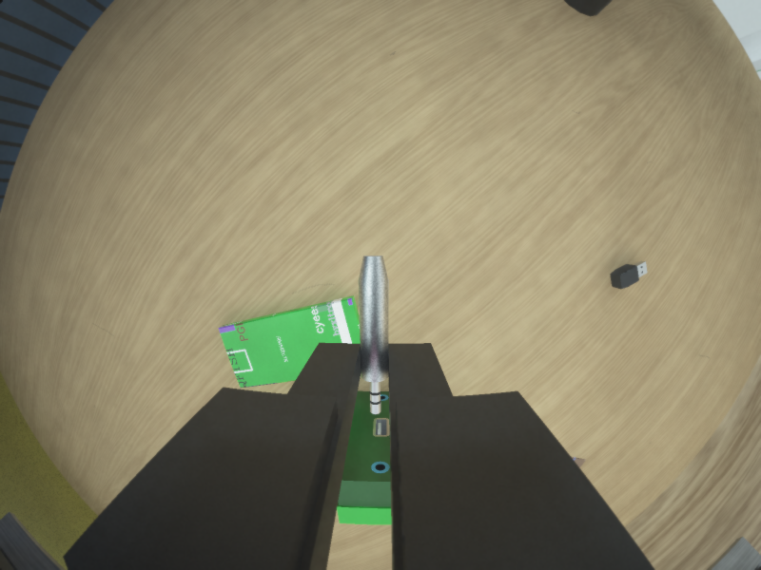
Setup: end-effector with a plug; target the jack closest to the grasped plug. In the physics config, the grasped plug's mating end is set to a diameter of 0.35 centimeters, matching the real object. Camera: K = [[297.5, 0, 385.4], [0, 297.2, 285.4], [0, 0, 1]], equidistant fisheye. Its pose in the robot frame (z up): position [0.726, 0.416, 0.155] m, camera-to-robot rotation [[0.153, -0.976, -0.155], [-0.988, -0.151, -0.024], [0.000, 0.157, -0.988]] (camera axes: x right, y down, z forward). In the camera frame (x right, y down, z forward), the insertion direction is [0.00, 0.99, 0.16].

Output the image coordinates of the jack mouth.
(380, 467)
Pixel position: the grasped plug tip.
(375, 412)
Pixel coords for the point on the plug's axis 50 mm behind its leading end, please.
(373, 261)
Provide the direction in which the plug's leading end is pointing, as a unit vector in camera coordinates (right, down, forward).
[0.01, 0.99, 0.16]
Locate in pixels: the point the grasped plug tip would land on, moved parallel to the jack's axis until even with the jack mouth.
(377, 471)
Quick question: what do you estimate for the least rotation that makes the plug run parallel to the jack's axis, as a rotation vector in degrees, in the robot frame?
[0, 0, 0]
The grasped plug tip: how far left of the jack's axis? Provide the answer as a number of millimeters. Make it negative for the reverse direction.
1.3
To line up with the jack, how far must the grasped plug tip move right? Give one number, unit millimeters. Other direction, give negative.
1.3
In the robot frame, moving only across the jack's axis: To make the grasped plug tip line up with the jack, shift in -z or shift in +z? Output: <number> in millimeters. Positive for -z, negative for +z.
2.4
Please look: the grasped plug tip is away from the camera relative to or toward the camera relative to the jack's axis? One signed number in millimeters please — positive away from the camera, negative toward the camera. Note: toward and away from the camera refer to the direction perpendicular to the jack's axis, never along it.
-2.4
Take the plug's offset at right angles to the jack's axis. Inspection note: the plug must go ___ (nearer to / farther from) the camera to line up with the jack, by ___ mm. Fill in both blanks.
Farther from, 2.4 mm
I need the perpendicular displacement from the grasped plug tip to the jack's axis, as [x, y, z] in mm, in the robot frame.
[0.2, -1.2, -2.4]
